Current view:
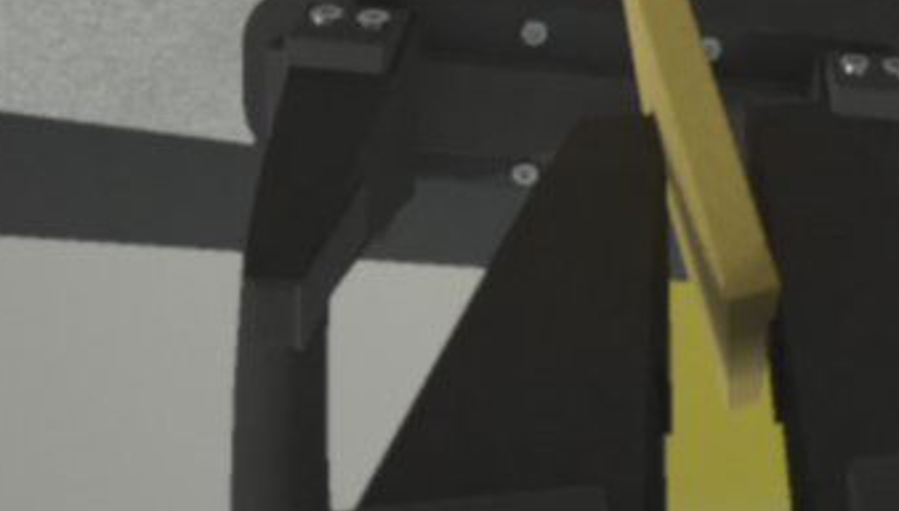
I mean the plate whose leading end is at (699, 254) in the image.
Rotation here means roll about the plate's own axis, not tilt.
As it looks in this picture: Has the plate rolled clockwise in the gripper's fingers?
No
